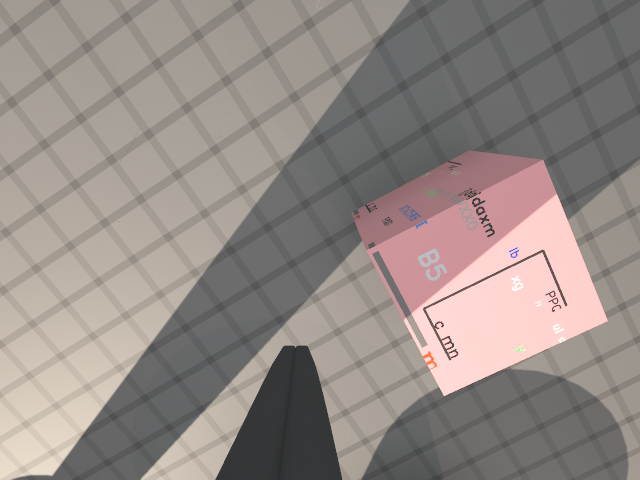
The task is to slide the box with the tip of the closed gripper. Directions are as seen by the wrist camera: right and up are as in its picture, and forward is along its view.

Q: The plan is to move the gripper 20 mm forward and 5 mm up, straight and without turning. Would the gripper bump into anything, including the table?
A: No
